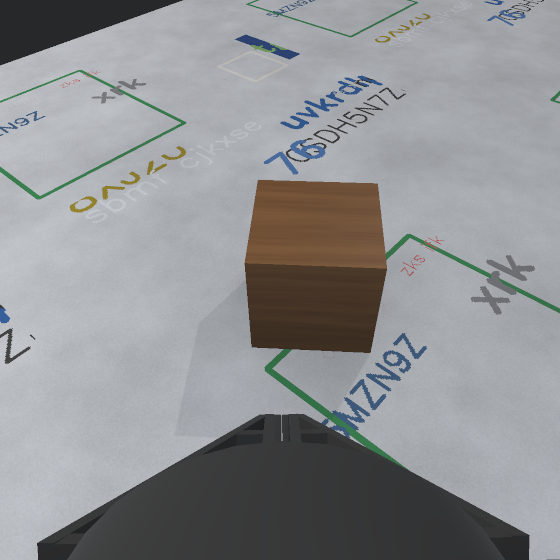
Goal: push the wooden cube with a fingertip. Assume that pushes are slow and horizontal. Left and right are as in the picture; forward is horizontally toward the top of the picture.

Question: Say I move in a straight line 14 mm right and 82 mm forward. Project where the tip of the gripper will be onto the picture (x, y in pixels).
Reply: (316, 239)

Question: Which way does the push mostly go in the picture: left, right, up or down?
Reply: up

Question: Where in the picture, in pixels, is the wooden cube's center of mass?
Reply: (314, 266)

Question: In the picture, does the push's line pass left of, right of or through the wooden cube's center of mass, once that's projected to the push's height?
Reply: Through it

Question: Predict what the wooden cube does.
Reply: It slides along with almost no turn.
